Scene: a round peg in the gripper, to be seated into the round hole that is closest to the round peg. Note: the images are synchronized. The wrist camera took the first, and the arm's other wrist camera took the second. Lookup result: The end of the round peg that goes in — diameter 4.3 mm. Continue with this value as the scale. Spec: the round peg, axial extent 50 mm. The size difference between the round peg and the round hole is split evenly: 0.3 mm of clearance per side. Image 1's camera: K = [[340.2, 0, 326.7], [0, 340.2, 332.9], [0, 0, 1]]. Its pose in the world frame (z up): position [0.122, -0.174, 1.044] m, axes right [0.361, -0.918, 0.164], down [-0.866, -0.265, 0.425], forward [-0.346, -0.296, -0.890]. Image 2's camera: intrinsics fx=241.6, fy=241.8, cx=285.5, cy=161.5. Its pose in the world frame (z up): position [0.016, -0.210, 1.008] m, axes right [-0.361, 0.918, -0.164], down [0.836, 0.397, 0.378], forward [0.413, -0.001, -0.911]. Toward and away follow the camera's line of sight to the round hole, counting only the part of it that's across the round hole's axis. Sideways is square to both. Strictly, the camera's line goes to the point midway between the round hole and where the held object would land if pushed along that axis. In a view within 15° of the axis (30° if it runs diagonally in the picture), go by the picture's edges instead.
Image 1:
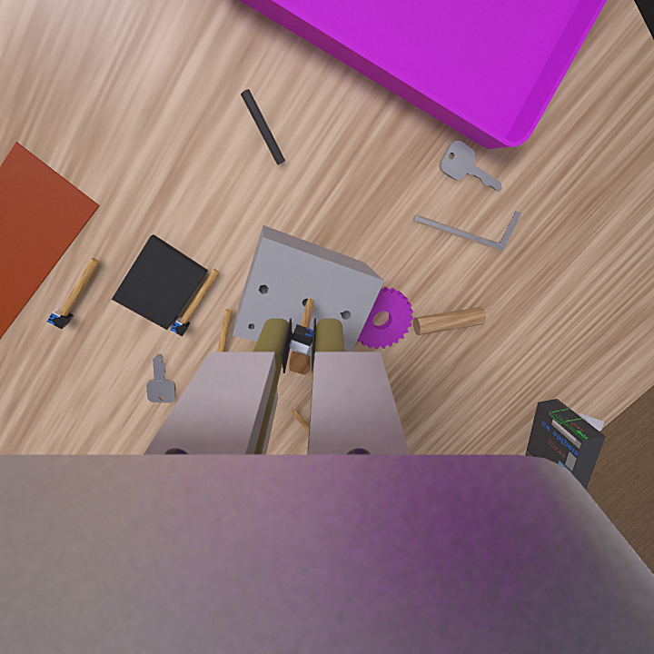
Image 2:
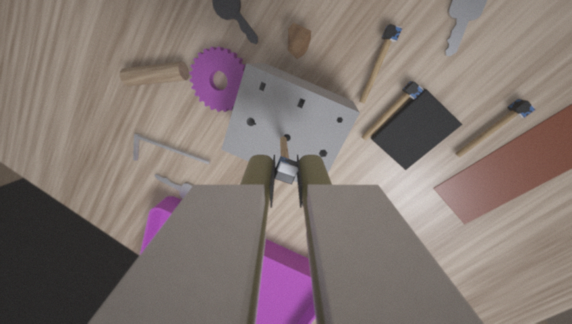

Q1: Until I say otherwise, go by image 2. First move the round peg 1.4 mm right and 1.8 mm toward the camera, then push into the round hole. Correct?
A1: Not yet. Tilt the round peg's tail end 10° left and 6° away from the camera, pivoting on its tip. Then make that move, and slide it straight in.
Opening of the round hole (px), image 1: (306, 302)
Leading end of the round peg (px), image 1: (310, 302)
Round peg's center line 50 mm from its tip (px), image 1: (300, 342)
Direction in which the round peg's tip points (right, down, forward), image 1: [0.04, -0.43, 0.90]
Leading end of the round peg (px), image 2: (283, 139)
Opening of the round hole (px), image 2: (286, 137)
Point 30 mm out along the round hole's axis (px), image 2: (277, 154)
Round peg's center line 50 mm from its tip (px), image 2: (286, 173)
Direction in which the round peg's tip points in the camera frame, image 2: [-0.04, -0.38, 0.92]
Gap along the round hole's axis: 1.9 mm
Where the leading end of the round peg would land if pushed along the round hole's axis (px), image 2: (283, 138)
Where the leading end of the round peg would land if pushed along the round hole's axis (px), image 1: (310, 300)
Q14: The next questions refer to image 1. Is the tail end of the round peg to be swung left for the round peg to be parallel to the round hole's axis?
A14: No
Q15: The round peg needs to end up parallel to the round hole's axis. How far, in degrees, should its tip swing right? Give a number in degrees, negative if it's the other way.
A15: -11
